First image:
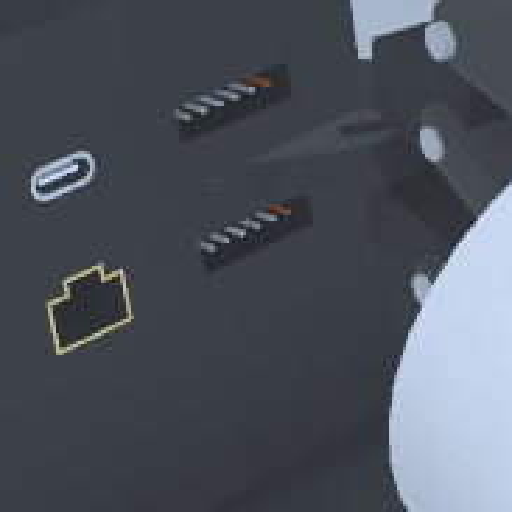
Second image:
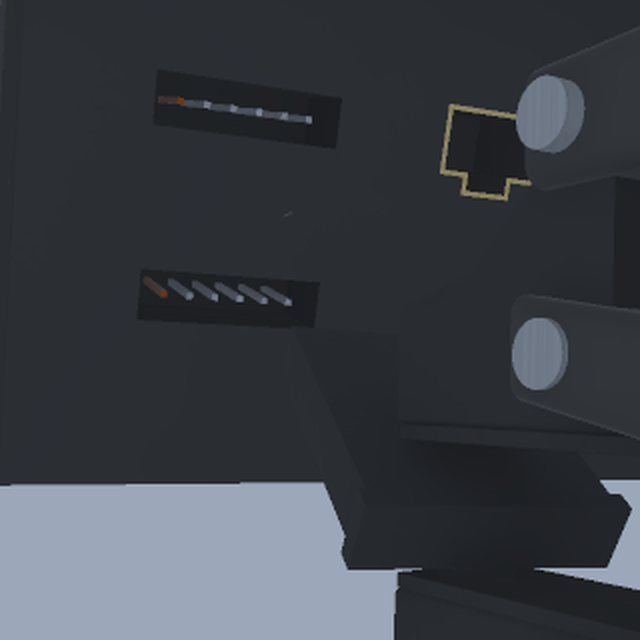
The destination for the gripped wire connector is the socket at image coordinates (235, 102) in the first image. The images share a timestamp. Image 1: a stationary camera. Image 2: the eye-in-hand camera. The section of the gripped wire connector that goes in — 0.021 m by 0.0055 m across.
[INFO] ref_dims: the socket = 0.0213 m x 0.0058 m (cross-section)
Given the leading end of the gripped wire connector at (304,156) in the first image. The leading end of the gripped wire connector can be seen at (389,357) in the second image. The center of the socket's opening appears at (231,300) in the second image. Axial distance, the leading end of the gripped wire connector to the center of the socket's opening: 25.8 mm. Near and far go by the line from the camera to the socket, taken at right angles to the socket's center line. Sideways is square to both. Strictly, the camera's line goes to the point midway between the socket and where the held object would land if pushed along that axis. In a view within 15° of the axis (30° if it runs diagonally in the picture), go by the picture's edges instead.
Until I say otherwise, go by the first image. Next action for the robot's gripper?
Swing the gripped wire connector's tail end 16° down in the image and 6° away from the camera, pivoting on its leading end. Shift the gripped wire connector 4.5 mm up in the image and 7.4 mm away from the camera. Then slide it straight in.

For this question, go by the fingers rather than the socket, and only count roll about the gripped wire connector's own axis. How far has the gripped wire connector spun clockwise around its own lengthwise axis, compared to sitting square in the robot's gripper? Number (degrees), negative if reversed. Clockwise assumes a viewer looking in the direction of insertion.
+2

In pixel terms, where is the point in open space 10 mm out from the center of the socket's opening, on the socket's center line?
(278,115)

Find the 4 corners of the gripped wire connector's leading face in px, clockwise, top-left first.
(242,164), (350,111), (363,147), (256,201)

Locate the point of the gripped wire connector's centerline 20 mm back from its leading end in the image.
(398,142)

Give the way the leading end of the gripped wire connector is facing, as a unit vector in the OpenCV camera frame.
[-0.74, 0.08, 0.67]

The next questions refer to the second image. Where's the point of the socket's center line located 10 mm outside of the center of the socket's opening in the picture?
(257,317)

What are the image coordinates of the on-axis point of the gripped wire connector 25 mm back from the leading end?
(480,514)

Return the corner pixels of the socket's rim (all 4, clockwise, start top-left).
(140,268), (319,282), (314,330), (136,320)

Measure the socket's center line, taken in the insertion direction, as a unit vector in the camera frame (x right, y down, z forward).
[-0.40, -0.26, 0.88]

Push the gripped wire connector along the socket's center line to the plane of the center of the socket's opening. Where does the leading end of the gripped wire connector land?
(300,308)

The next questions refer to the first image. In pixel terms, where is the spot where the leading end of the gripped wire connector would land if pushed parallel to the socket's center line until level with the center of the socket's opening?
(189,119)

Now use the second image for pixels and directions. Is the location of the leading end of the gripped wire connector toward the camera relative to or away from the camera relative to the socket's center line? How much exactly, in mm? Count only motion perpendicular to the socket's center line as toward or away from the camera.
away, 7.9 mm
